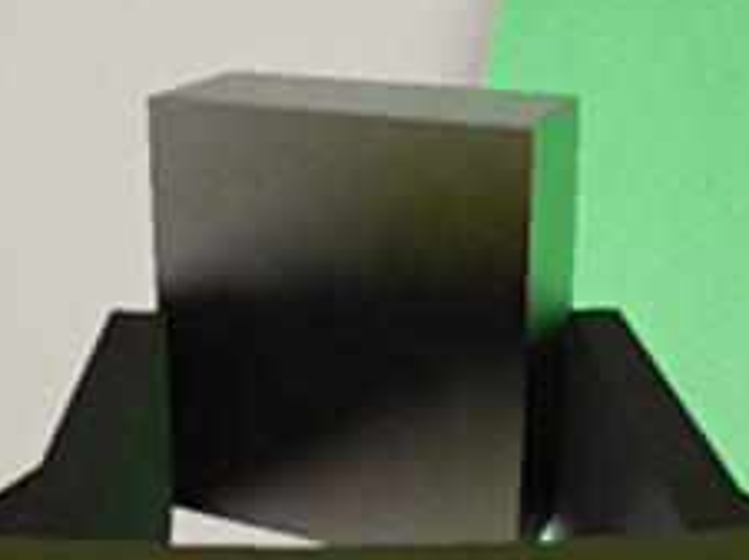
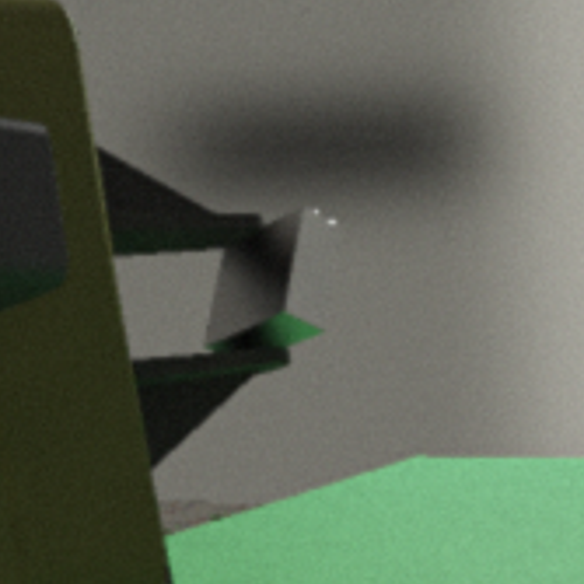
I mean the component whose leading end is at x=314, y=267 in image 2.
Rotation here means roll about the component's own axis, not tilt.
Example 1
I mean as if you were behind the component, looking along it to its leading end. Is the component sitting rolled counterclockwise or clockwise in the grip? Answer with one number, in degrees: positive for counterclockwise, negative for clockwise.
26
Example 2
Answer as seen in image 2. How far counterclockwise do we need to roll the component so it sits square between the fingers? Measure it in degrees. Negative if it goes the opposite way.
26
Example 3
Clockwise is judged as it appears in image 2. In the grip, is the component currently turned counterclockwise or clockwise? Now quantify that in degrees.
Clockwise, 26°
